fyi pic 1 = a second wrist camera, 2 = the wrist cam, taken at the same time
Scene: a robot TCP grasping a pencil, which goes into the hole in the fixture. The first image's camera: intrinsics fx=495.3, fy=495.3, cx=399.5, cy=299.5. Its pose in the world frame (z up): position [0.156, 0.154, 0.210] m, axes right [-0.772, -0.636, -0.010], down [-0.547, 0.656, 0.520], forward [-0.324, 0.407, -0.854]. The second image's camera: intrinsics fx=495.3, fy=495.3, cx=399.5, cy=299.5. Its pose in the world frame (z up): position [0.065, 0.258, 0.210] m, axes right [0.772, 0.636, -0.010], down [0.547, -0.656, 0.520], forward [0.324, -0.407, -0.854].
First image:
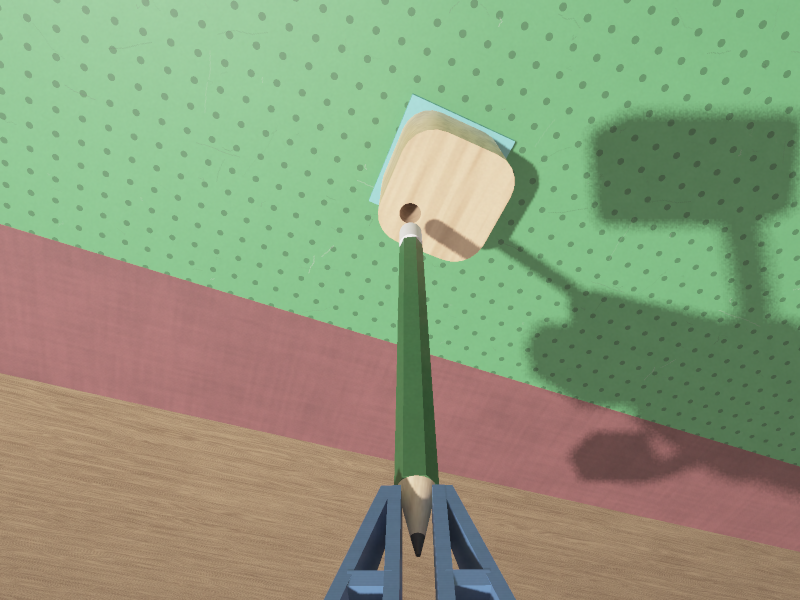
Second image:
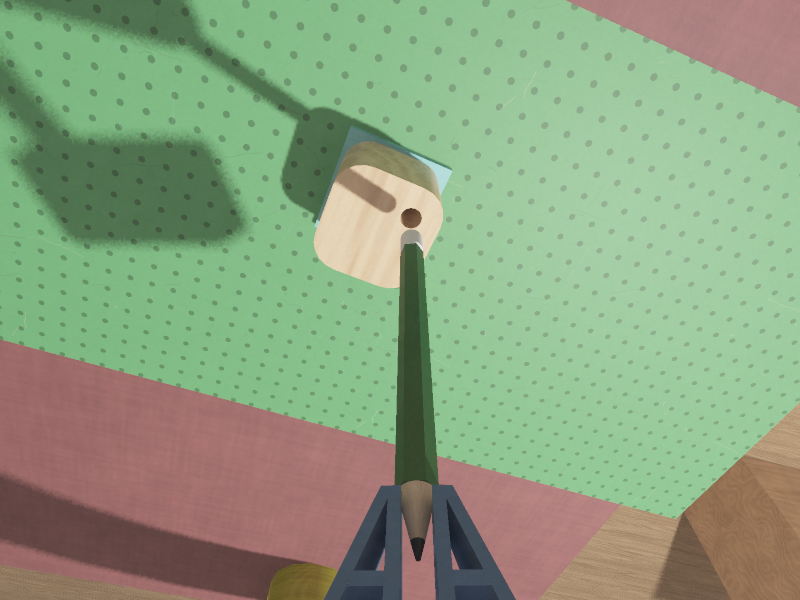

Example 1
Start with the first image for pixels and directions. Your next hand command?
It's lined up and straight, so slide it straight in.
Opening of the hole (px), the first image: (410, 213)
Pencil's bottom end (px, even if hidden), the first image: (410, 231)
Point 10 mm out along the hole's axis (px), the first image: (410, 223)
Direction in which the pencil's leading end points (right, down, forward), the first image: [0.01, -0.53, 0.85]
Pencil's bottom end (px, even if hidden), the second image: (411, 238)
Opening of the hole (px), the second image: (411, 218)
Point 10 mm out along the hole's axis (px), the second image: (411, 229)
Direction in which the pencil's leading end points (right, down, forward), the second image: [0.01, -0.52, 0.86]
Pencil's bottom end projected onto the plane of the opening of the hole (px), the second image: (411, 219)
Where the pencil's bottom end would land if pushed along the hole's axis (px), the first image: (410, 212)
